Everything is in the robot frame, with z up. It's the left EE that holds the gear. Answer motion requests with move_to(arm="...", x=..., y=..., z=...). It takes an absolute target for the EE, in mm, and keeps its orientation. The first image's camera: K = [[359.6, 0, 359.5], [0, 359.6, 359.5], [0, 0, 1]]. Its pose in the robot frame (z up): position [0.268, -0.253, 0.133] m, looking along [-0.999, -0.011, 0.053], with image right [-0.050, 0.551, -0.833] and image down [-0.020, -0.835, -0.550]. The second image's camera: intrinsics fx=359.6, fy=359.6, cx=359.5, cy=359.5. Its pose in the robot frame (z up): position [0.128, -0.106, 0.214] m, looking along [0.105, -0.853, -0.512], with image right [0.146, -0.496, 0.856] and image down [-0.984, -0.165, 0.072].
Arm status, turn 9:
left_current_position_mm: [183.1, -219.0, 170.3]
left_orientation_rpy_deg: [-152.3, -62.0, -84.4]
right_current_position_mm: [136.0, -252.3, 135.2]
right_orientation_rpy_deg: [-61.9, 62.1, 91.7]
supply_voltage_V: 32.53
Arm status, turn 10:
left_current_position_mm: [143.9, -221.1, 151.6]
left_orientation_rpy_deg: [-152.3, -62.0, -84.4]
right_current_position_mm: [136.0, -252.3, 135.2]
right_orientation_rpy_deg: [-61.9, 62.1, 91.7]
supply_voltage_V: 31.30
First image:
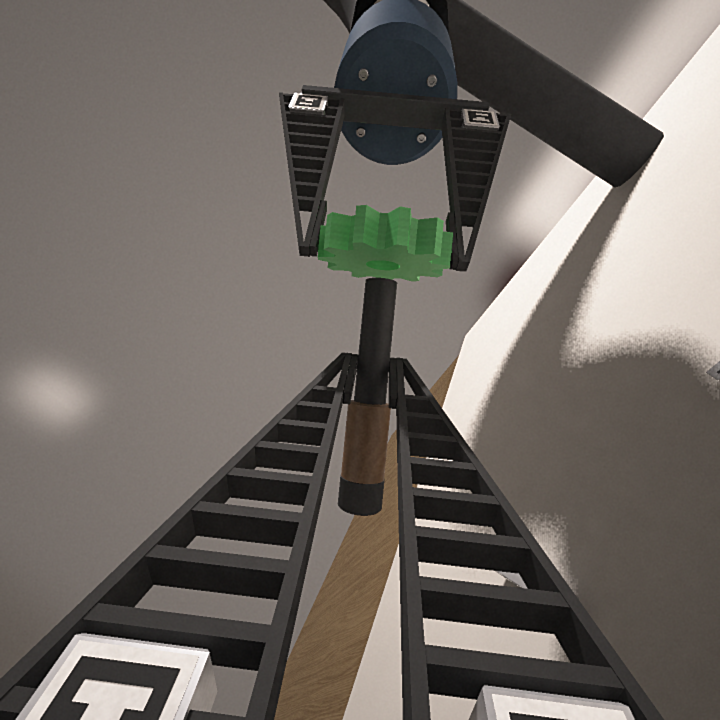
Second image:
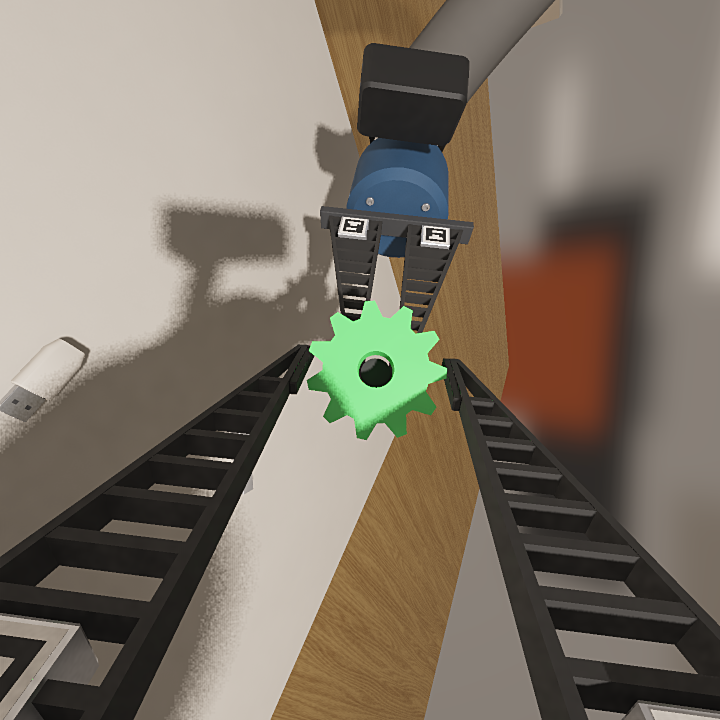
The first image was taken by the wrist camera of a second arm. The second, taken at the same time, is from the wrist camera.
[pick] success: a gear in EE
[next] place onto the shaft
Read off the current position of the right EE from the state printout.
[136.0, -252.3, 135.2]
